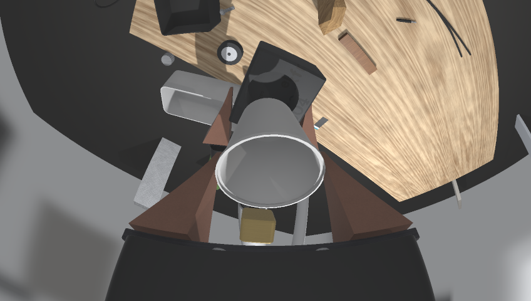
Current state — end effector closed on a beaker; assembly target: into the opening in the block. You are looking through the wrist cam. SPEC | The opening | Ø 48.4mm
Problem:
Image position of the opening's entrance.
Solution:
[272, 97]
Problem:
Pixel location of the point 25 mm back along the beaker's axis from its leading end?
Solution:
[268, 142]
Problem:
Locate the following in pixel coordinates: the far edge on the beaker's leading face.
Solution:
[267, 141]
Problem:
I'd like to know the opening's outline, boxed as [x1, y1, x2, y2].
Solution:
[245, 71, 298, 119]
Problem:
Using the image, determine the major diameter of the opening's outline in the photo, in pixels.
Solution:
53
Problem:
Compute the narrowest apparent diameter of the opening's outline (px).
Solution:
48
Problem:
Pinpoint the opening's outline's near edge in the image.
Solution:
[272, 71]
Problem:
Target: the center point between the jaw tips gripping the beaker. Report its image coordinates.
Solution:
[270, 154]
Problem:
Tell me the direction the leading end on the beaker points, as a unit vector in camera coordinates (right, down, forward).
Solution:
[-0.02, -0.66, 0.75]
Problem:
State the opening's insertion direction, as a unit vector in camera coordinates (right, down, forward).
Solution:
[0.02, -0.65, 0.76]
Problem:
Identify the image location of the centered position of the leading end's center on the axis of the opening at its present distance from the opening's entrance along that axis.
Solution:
[272, 115]
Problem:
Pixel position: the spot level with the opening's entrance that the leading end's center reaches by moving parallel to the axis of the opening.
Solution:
[267, 102]
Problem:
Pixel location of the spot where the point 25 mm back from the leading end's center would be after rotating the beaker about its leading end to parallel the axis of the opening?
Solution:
[267, 141]
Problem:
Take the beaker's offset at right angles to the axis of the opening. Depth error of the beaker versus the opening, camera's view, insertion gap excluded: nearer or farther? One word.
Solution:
farther
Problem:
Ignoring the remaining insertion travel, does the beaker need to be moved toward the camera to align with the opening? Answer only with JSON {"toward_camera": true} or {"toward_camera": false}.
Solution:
{"toward_camera": true}
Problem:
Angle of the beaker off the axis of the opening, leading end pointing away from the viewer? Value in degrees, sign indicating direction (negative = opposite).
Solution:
-1
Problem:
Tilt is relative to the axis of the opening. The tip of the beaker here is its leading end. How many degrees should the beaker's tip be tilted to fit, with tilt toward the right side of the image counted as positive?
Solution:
2°
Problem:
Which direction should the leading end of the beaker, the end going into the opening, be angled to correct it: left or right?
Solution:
right
